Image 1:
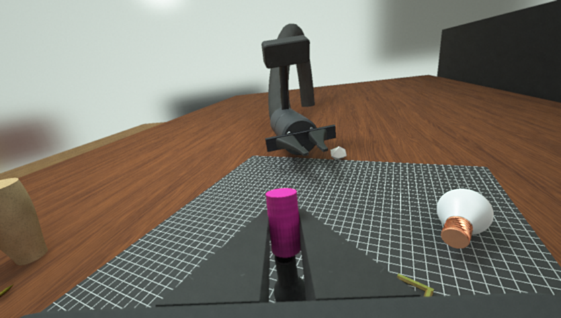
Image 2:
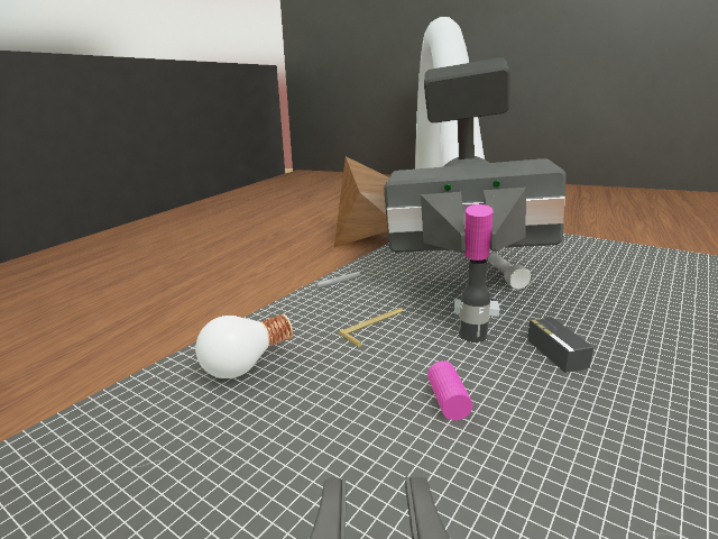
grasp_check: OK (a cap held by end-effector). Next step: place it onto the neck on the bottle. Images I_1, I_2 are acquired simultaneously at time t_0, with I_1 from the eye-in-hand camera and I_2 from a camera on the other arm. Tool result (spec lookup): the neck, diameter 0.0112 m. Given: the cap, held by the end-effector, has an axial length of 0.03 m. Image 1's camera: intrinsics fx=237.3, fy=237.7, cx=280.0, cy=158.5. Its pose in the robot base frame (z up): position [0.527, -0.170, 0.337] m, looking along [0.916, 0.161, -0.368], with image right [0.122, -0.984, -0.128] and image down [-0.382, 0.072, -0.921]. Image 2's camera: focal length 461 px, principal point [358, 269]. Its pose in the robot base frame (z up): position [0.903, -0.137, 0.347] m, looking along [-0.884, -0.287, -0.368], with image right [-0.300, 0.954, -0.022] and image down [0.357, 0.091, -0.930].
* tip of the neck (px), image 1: [284, 256]
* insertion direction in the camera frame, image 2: [0.02, 0.93, 0.37]
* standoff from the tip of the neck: 5.0 mm
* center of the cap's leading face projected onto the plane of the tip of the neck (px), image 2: [476, 260]
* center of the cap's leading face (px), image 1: [286, 249]
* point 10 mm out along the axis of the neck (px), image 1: [282, 241]

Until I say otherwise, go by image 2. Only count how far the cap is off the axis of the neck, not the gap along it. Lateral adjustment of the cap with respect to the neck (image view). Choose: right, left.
Right

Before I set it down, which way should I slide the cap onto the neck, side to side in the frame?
Right
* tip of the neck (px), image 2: [478, 260]
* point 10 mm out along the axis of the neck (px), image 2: [479, 245]

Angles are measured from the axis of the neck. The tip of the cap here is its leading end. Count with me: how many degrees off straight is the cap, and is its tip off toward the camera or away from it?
13.8 degrees, away from the camera.

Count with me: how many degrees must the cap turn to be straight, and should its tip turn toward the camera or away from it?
13.8 degrees, toward the camera.
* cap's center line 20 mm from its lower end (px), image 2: [478, 225]
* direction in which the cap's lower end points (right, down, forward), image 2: [0.09, 0.82, 0.57]
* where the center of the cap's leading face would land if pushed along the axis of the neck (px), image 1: [287, 256]
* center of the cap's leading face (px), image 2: [476, 253]
